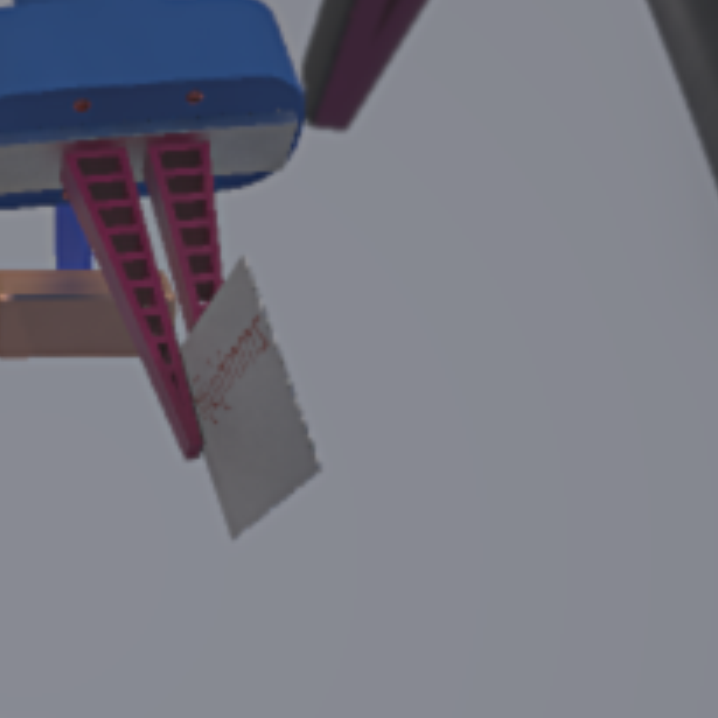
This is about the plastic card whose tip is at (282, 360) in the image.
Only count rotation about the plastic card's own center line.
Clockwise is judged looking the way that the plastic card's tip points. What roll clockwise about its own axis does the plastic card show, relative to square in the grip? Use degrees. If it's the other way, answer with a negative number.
9
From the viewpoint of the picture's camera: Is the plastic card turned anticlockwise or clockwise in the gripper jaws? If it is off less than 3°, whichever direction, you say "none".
anticlockwise
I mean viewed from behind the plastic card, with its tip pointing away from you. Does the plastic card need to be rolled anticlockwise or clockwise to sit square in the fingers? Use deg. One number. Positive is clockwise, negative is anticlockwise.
-9
